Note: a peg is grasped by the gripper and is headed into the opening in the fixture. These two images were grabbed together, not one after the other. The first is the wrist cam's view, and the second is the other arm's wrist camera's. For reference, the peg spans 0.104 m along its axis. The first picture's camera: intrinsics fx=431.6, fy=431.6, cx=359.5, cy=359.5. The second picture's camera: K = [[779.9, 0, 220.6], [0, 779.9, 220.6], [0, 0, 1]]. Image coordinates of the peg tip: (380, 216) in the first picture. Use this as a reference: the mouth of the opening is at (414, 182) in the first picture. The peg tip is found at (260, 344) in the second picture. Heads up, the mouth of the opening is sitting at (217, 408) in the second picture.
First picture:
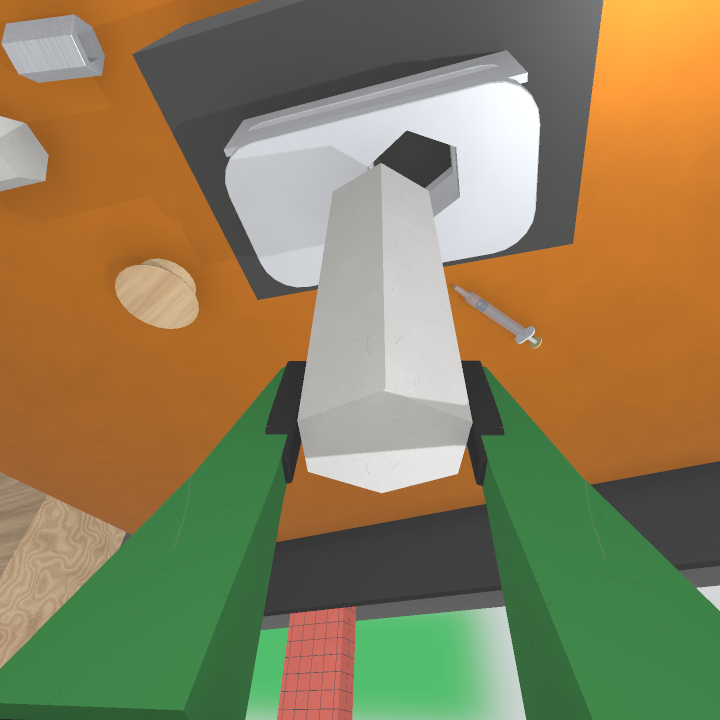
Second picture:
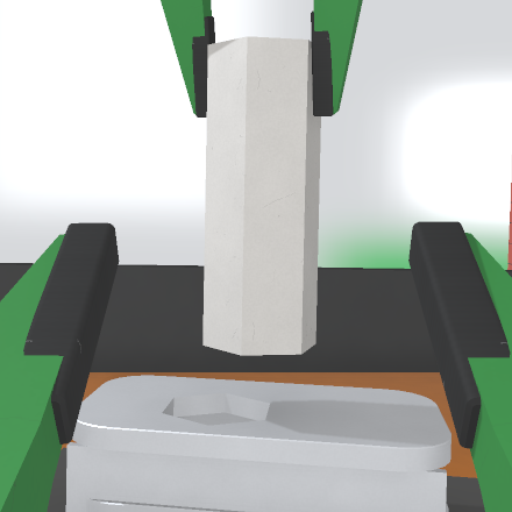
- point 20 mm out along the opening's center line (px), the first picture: (417, 204)
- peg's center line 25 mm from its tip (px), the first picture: (380, 252)
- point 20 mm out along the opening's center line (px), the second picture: (218, 352)
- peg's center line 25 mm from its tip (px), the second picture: (261, 273)
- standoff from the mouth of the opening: 23.7 mm
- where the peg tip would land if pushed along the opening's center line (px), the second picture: (258, 410)
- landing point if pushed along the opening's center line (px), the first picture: (380, 189)
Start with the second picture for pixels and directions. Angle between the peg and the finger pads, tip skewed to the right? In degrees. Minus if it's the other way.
0
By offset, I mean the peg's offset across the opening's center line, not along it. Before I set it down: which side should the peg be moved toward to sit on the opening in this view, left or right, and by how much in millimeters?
Left, 14.5 millimeters
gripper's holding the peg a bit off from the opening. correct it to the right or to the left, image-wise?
to the left
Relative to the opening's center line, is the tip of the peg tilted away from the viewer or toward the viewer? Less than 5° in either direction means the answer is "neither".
neither
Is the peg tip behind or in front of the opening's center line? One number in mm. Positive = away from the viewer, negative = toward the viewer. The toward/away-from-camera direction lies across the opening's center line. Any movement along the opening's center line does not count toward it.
-1.8
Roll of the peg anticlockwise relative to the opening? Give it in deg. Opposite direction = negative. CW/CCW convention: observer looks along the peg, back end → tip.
-12
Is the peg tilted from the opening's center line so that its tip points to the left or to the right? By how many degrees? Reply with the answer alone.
0°
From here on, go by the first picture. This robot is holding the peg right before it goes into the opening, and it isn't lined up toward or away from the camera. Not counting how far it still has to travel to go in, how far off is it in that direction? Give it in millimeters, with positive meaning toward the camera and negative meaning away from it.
-1.5 mm
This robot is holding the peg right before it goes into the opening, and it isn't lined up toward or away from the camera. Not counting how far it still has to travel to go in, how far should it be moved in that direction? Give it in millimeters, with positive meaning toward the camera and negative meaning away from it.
+1.5 mm
